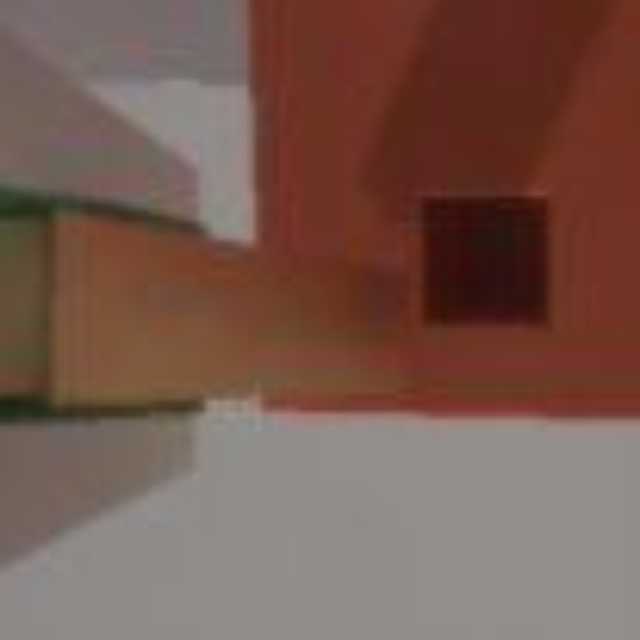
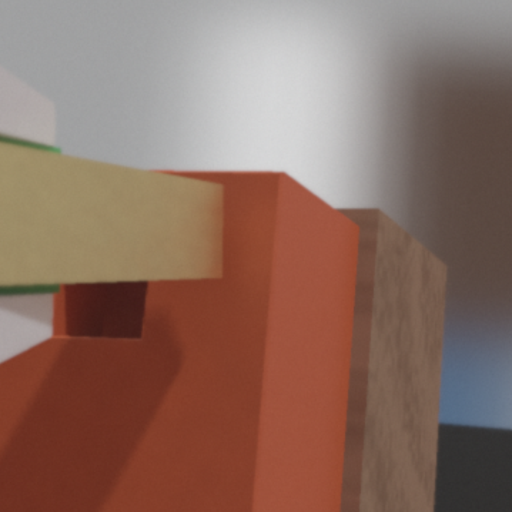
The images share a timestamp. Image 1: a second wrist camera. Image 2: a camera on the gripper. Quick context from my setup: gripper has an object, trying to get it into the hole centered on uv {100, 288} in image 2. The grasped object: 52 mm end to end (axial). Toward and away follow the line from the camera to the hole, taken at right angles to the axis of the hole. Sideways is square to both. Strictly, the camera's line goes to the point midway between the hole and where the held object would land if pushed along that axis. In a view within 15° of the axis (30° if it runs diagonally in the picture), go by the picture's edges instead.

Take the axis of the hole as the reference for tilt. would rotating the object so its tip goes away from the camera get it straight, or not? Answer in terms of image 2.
no
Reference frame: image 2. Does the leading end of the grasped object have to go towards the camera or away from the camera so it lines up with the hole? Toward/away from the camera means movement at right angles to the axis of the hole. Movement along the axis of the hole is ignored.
away
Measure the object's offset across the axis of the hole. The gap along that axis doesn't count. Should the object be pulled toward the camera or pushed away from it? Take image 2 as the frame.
pushed
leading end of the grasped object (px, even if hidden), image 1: [352, 333]
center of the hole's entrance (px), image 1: [486, 260]
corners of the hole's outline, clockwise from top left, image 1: [422, 196], [549, 197], [550, 324], [424, 322]
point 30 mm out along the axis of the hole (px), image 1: [372, 304]
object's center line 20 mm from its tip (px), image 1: [245, 326]
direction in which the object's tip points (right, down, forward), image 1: [0.15, 0.03, 0.99]
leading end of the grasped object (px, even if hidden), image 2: [180, 231]
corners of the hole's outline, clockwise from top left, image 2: [61, 240], [150, 241], [140, 338], [50, 335]
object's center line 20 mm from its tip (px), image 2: [98, 225]
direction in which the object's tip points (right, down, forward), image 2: [0.15, 0.03, 0.99]
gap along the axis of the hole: 3.6 mm
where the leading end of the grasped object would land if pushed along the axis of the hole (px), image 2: [193, 237]
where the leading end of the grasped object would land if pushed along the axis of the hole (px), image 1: [366, 327]
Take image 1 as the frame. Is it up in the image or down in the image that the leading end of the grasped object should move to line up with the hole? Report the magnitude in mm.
1.4 mm up
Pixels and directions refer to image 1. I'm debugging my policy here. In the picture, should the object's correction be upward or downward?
Upward
